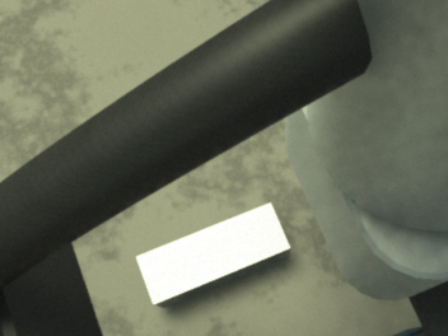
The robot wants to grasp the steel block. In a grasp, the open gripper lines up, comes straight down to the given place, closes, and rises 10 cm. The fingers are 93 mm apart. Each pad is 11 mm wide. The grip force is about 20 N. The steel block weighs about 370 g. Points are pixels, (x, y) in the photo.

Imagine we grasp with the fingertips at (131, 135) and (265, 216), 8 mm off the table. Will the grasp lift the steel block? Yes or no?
No
